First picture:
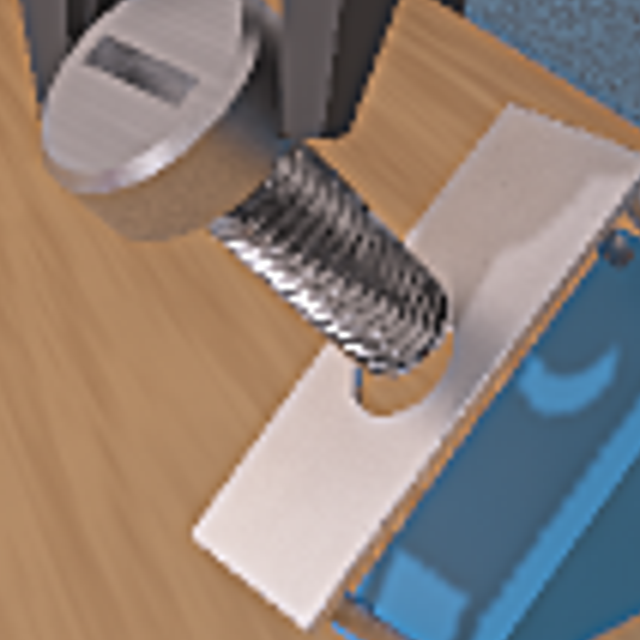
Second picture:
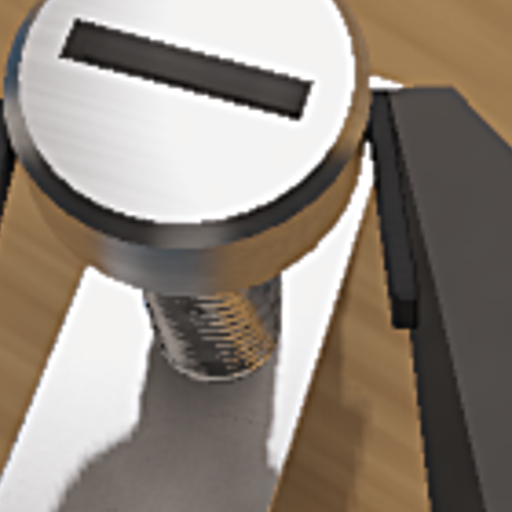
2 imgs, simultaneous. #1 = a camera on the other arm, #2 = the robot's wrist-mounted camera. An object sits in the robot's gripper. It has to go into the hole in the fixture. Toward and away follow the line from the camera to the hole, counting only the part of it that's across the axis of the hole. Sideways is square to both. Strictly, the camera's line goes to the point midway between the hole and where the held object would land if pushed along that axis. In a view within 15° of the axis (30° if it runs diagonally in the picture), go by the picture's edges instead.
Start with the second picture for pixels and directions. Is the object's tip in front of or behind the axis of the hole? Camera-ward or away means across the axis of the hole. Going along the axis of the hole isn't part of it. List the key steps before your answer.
The second picture: leading end at (218, 321), hole at (207, 288)
The first picture: leading end at (403, 328), hole at (401, 362)
Let g be the gap along the axis, d the offset away from the second picture's camera, and s the offset to the right in the second picture
s ≈ 2.2 mm
In the second picture it looks -4.6 mm out along the axis: 0.37 g + 0.93 d - 0.01 s = -4.6
In the first picture it looks 3.5 mm out along the axis: 0.75 g - 0.21 d + 0.63 s = 3.5
Solving: g = 1.3 mm, d = -5.4 mm
So: In front

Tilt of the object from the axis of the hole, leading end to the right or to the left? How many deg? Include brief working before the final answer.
Leading end at (218, 321)
50 mm back along its center line: (199, 172)
If it were straight, that would be at (238, 173)
The difference has a component of 39.3 px to the left
At about 8.57 px/mm, that's 39.3 / 8.57 = 4.6 mm
Its tail end leans asin(4.6 / 50) = 5° that way, so its leading end points to the right
So: 5 deg right

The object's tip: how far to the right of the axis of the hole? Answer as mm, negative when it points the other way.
+2.2
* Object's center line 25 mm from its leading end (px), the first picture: (324, 250)
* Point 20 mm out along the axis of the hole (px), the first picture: (330, 301)
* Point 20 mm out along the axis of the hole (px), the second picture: (213, 235)
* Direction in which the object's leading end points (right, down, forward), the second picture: [0.03, 0.46, 0.89]
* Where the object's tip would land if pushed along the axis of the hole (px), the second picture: (217, 324)
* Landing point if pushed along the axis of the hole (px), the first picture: (407, 332)
